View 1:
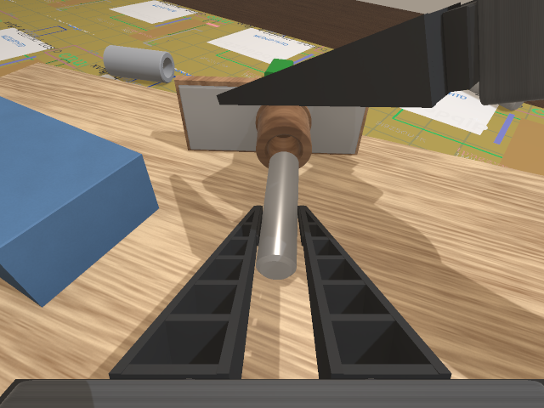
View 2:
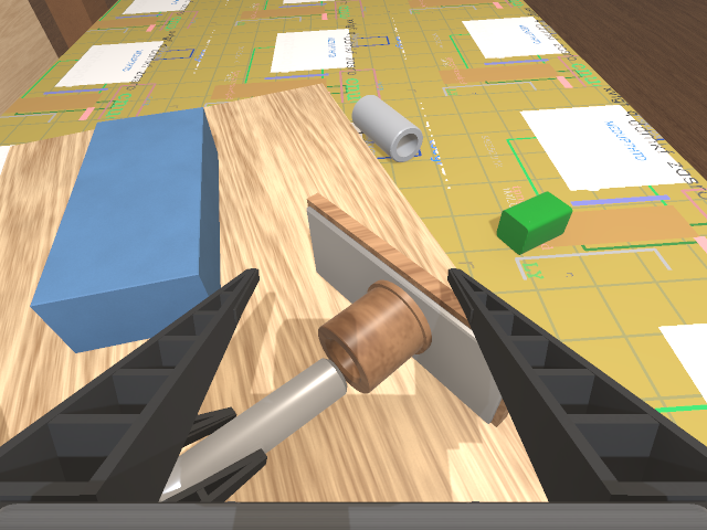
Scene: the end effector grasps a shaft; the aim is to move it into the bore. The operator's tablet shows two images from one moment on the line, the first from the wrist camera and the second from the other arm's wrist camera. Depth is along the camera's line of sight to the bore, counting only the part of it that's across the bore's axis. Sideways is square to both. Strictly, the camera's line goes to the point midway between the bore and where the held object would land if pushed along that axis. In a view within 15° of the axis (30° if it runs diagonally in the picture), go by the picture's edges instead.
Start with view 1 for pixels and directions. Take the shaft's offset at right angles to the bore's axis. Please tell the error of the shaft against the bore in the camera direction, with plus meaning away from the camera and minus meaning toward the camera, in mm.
+6.1 mm
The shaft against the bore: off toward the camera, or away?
away
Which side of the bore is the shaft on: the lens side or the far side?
the far side
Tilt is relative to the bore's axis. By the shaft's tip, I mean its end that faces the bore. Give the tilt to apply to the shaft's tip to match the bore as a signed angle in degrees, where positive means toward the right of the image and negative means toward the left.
-3°
